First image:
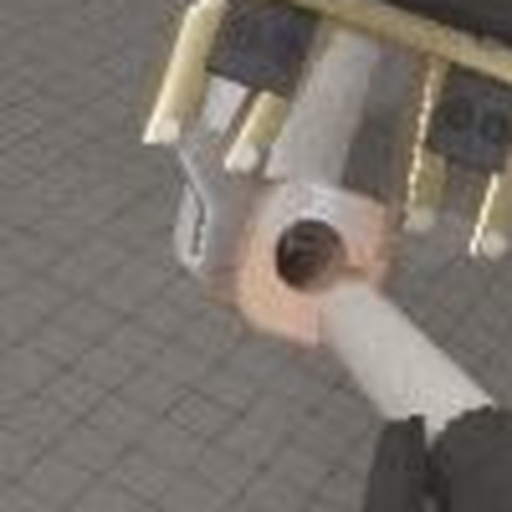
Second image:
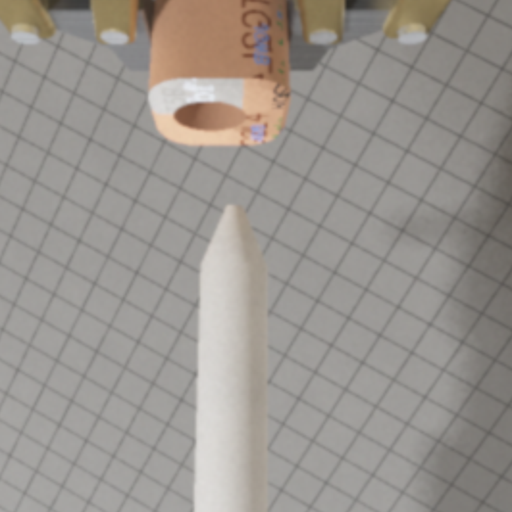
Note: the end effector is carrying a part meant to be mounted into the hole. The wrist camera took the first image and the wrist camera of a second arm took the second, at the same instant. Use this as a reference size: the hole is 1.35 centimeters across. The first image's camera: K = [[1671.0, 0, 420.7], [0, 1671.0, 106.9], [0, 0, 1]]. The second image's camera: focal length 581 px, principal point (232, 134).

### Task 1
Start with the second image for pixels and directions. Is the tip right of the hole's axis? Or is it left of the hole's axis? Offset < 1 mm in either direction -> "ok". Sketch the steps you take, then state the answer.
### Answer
Tip at (234, 206), hole at (209, 117)
Gap along the axis ≈ 15.1 mm
Pushed straight in, it lands at (234, 130)
Its miss has a component of 24.9 px right
Scale that way ≈ 5.31 px/mm
Offset = 24.9 / 5.31 = 4.7 mm
Final answer: Right
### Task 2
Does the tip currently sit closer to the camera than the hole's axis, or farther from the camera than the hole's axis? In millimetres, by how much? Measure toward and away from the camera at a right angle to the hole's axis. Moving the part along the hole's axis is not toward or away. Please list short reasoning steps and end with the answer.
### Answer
The second image: tip at (234, 206), hole at (209, 117)
The first image: tip at (342, 305), hole at (310, 256)
Let g be the gap along the axis, d the offset away from the second image's camera, and s the offset to the right in the second image
s ≈ 4.7 mm
In the second image it looks 16.3 mm out along the axis: 0.91 g + 0.41 d - 0.01 s = 16.3
In the first image it looks 6.6 mm across the axis (down is positive): 1.0 d + 0.09 s = 6.6
Solving: g = 15.2 mm, d = 6.2 mm
Final answer: 6.2 mm farther
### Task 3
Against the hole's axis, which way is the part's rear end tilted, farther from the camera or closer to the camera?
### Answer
Farther
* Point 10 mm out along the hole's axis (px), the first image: (322, 259)
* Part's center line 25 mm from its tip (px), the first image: (370, 337)
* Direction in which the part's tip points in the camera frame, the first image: [-0.22, -0.08, 0.97]
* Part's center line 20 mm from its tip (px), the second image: (233, 320)
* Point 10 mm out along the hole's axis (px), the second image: (208, 168)
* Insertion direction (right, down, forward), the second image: [0.00, -0.92, 0.38]
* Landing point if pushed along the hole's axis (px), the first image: (322, 298)
